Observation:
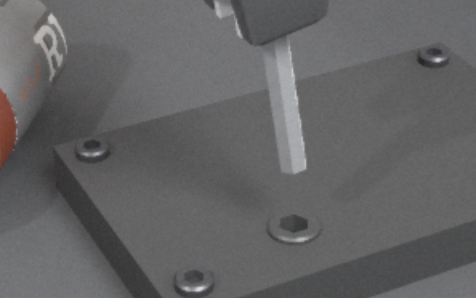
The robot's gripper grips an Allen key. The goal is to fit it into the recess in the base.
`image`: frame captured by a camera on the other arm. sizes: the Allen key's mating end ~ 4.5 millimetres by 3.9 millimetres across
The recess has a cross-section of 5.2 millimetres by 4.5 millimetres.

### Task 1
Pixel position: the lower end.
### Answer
(293, 168)
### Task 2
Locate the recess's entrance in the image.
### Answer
(293, 223)
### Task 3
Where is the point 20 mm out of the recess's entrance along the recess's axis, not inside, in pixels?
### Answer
(296, 119)
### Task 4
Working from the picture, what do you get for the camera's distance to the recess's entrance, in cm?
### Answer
21.8 cm
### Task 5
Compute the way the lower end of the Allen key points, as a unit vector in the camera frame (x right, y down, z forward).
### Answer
[0.16, 0.85, 0.50]
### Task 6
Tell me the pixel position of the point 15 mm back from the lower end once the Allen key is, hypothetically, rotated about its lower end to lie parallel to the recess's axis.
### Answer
(296, 86)
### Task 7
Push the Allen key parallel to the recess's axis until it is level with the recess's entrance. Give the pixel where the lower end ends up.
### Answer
(292, 223)
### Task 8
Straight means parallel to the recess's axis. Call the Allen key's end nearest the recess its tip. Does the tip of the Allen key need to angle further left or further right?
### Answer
Further left
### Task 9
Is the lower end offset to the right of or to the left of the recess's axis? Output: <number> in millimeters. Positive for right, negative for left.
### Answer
-0.2
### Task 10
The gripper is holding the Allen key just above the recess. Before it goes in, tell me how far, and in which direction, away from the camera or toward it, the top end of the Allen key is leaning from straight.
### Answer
4 degrees, away from the camera
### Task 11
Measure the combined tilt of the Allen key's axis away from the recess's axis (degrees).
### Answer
10
